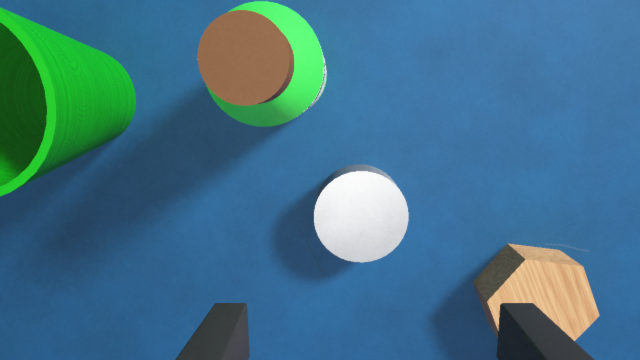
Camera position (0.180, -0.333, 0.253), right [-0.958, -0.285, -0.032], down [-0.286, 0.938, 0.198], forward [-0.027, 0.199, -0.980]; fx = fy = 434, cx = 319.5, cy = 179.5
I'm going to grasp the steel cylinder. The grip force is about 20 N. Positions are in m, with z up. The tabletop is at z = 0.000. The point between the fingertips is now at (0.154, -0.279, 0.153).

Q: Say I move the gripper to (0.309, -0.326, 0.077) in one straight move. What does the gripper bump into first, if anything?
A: The bottle

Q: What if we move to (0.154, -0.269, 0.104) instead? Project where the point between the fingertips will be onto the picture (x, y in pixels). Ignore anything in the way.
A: (352, 282)

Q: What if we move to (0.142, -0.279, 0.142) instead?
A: (408, 320)

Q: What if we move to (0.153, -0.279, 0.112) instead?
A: (363, 267)

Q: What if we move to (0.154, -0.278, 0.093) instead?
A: (358, 249)

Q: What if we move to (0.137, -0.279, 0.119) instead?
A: (411, 289)

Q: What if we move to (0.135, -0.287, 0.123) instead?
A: (428, 272)

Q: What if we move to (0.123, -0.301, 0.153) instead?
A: (521, 286)

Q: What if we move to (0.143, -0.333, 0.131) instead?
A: (461, 128)
